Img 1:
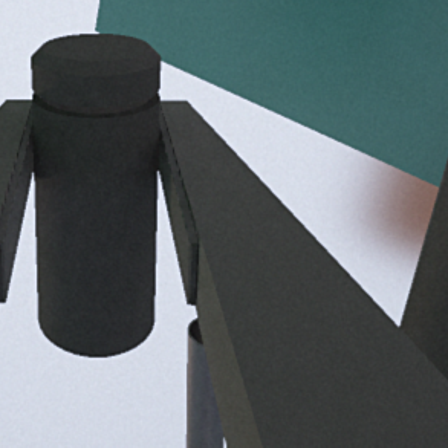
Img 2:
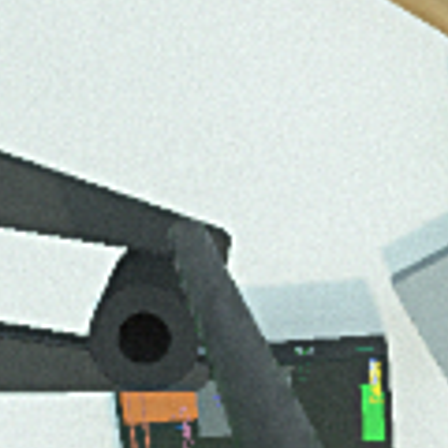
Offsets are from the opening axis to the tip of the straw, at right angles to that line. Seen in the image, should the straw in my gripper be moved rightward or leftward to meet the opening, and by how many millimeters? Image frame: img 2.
Leftward, 6.5 mm
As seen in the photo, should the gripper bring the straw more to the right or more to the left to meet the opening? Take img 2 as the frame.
It should bring it more to the left.
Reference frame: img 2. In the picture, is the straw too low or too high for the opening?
It's too high in the picture.
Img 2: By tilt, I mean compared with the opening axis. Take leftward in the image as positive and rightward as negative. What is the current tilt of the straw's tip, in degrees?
6°
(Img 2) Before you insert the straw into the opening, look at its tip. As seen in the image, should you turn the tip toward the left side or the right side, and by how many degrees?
The right side, 6 degrees
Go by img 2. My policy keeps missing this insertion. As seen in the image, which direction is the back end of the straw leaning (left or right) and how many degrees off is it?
Right, 6 degrees
